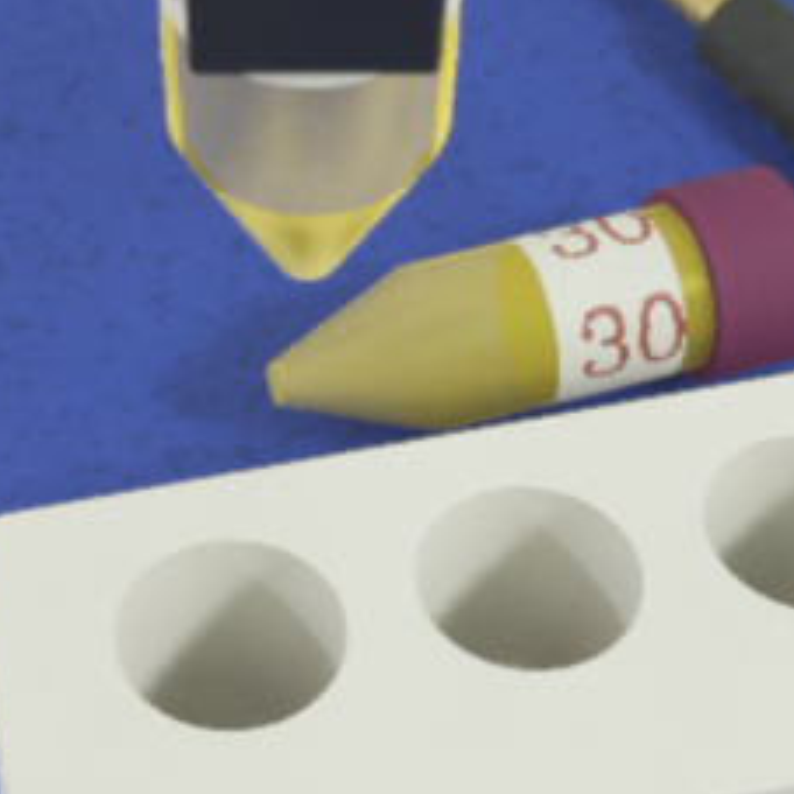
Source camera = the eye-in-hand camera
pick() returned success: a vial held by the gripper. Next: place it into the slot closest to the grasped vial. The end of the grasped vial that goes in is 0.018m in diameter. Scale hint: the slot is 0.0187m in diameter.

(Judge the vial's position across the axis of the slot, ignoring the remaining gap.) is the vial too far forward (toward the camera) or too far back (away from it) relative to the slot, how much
too far back, 3.3 mm
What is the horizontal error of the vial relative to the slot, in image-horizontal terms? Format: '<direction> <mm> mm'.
right 5.5 mm
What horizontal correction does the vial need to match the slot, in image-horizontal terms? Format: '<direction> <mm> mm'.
left 5.5 mm
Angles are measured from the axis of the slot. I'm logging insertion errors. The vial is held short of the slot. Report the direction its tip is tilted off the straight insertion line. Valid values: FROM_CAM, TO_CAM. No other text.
FROM_CAM
